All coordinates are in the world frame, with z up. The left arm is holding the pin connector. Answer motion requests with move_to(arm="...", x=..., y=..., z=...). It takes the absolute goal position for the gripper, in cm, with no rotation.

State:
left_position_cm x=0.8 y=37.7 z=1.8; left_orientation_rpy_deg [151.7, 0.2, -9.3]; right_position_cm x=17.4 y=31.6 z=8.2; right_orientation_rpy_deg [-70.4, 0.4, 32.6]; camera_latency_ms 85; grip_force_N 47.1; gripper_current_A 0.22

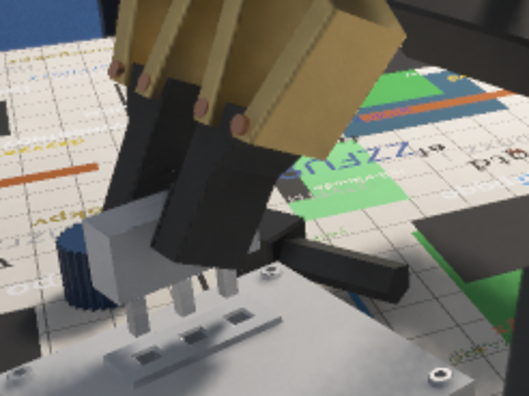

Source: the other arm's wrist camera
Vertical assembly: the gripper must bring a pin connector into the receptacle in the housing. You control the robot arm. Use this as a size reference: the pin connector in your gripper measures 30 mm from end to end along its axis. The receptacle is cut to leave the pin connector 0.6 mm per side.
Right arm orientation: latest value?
[-70.4, 0.4, 32.6]

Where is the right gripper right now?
x=17.4 y=31.6 z=8.2
